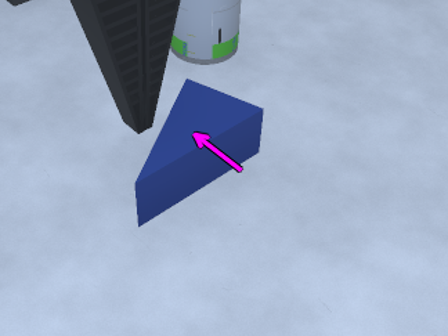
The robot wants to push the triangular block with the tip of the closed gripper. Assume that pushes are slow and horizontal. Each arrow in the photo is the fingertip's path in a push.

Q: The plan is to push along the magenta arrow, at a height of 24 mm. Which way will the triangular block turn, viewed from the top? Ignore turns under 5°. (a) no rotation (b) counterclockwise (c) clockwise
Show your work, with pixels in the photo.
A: The push goes from (240, 169) to (195, 134).
In the photo, it goes mostly left.
The center of mass is at (196, 143). Projected to the push's height, it's at (197, 135).
The push's line passes through the center of mass.
Pushing left, through the center of mass, slides it with almost no turn.
Answer: a
